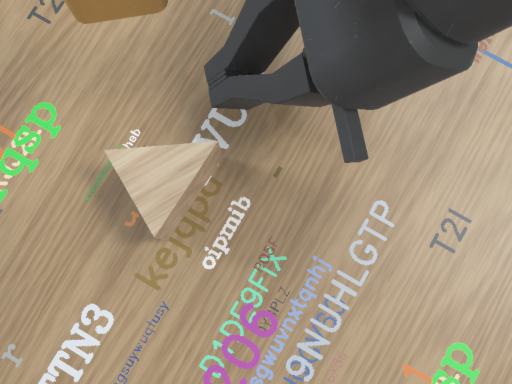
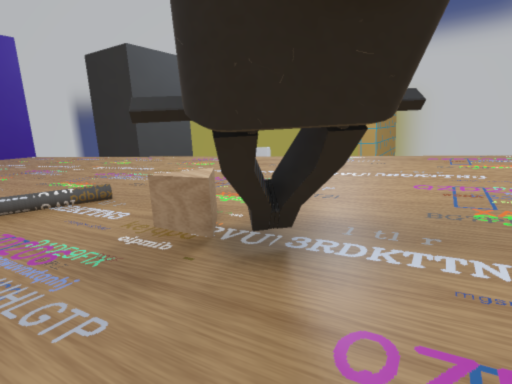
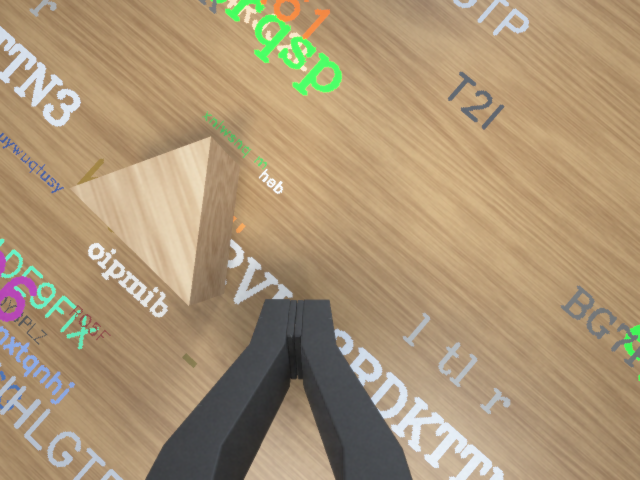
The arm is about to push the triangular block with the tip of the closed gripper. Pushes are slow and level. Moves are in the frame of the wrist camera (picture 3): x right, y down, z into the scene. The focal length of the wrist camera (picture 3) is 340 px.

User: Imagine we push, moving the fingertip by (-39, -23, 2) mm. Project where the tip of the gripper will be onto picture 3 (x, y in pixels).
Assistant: (195, 260)

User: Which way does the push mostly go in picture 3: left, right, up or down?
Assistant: left

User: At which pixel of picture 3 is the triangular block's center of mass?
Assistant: (180, 216)

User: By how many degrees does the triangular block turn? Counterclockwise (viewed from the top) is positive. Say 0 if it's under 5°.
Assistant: -36

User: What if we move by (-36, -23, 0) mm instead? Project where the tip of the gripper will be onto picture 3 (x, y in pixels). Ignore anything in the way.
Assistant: (200, 261)

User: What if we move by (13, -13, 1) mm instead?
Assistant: (332, 286)

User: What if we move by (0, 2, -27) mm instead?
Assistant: (292, 352)
